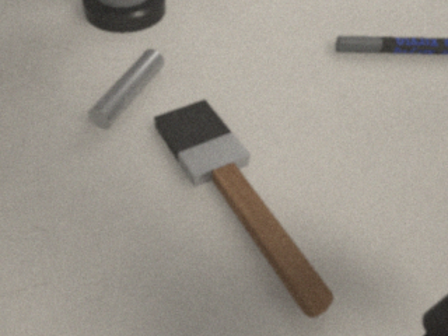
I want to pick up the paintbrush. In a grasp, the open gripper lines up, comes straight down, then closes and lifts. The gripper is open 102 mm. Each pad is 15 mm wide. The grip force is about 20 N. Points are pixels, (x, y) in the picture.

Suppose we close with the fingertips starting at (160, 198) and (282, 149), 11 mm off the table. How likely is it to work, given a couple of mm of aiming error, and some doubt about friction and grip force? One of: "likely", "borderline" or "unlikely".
borderline
